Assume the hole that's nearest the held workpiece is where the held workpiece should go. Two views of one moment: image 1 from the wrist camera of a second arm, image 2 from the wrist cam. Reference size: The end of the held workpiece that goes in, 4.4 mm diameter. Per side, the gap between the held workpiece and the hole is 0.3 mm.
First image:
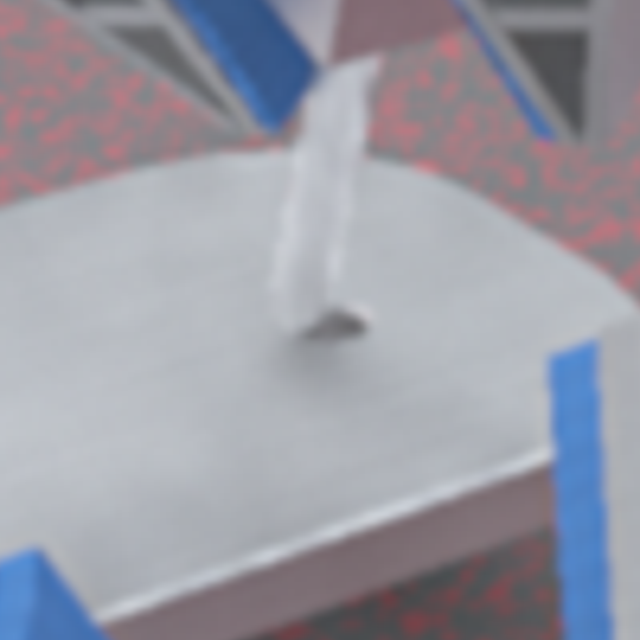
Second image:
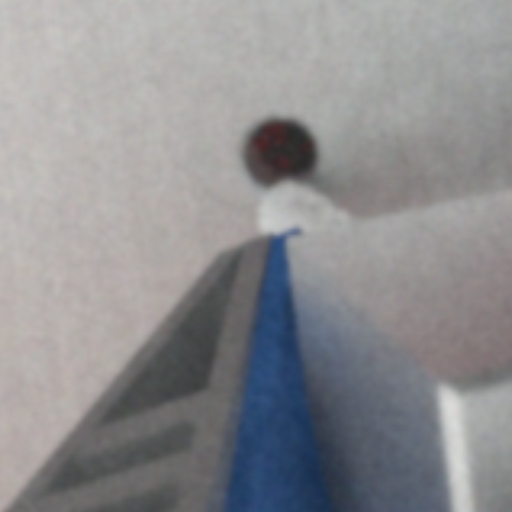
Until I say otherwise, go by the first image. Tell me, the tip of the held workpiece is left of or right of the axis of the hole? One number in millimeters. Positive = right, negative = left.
-2.9
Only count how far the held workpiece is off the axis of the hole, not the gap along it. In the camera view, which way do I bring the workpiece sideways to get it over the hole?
To the right
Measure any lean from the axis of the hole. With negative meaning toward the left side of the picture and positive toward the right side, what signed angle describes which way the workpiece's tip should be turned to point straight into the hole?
+9°
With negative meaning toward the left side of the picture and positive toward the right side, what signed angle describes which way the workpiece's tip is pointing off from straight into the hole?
-9°
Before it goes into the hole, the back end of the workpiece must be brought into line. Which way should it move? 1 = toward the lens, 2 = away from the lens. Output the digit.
2
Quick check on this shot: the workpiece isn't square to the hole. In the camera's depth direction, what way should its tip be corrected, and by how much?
Toward the camera, 18°
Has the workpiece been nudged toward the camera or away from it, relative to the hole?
Toward it
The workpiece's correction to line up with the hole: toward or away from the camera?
Away
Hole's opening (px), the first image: (333, 322)
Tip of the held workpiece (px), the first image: (294, 327)
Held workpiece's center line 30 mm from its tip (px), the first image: (354, 15)
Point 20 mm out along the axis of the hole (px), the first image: (325, 71)
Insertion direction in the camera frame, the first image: [0.02, 0.93, 0.38]
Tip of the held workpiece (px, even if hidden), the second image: (281, 204)
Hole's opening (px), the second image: (280, 156)
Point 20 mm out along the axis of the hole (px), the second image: (235, 234)
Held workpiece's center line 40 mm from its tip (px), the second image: (483, 382)
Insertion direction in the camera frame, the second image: [-0.03, -0.08, 1.00]
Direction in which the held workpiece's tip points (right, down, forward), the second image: [-0.37, -0.05, 0.93]
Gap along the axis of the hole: 0.4 mm
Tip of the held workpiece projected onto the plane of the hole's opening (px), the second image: (282, 203)
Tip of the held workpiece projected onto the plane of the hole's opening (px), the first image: (295, 332)
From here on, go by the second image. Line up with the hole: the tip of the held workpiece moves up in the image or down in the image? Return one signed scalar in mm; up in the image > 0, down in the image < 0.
+3.2
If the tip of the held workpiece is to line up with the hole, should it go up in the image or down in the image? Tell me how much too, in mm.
Up, 3.2 mm
